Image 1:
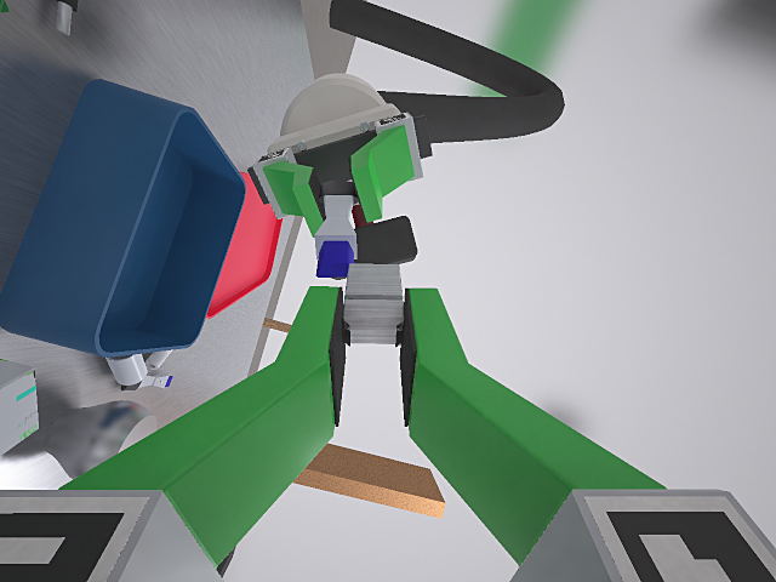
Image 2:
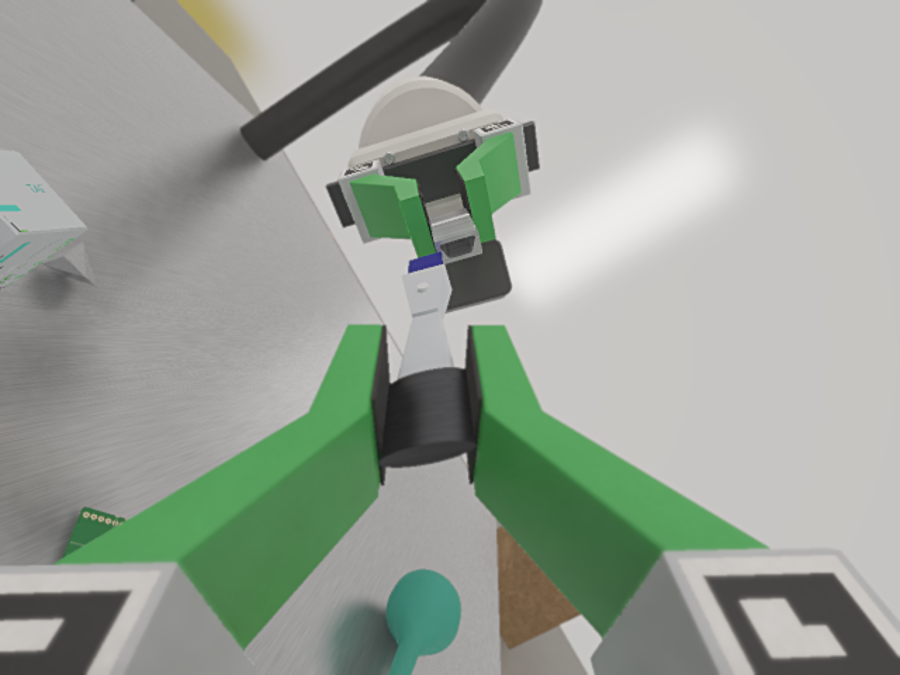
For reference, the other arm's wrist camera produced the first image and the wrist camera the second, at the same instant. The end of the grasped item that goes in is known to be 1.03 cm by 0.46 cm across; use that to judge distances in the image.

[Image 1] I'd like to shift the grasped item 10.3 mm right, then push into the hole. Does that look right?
No. Swing the grasped item's rear end 4° right, pivoting on its tip. Then make that move, and push it straight in.
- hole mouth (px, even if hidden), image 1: (374, 276)
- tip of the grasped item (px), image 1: (335, 270)
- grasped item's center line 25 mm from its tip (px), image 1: (337, 230)
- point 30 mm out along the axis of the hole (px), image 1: (374, 229)
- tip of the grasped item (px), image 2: (427, 262)
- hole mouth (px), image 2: (458, 247)
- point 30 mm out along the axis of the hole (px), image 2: (475, 295)
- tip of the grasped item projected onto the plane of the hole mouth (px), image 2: (426, 261)
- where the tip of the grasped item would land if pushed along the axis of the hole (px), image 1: (334, 271)
